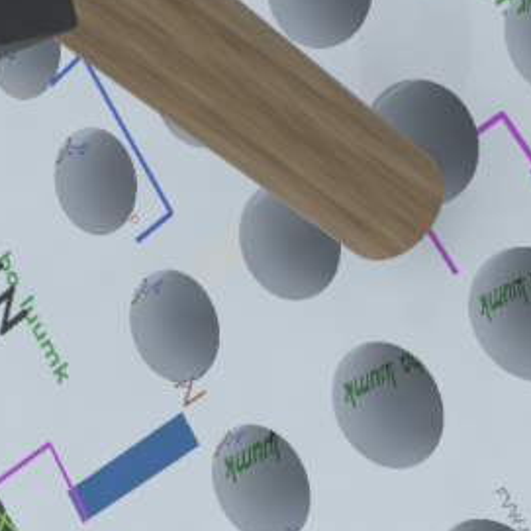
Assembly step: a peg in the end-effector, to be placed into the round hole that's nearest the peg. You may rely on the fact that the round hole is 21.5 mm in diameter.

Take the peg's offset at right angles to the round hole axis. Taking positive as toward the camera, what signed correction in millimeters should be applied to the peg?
+3.9 mm

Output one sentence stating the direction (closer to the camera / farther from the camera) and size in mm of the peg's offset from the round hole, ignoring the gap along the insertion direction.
The peg is 3.9 mm farther from the camera.

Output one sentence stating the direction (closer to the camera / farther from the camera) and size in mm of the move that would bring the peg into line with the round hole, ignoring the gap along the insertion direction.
Move it 3.9 mm closer to the camera.

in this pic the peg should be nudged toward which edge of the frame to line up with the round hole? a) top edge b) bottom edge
a

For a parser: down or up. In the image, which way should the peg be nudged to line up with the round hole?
up

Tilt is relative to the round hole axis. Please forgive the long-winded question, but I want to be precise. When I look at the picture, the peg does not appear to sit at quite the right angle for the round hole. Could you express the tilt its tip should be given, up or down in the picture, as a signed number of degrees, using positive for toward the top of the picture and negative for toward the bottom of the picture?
+34°
